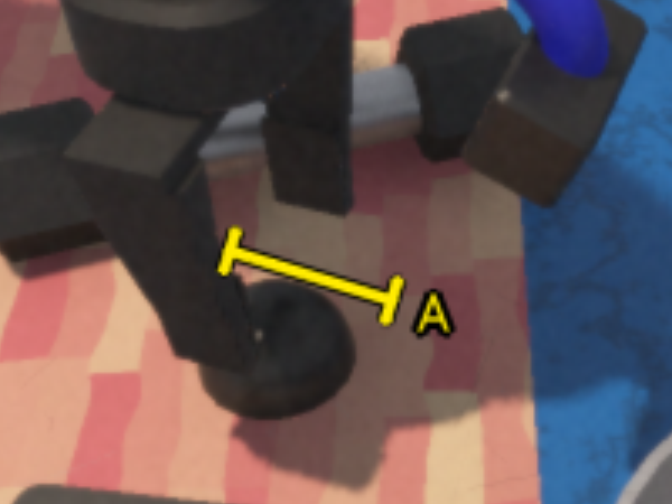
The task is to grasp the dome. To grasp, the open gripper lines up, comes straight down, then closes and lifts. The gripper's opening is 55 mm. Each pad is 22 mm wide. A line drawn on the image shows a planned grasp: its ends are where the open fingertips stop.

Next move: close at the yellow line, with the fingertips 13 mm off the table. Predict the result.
It slips out as the fingers close.
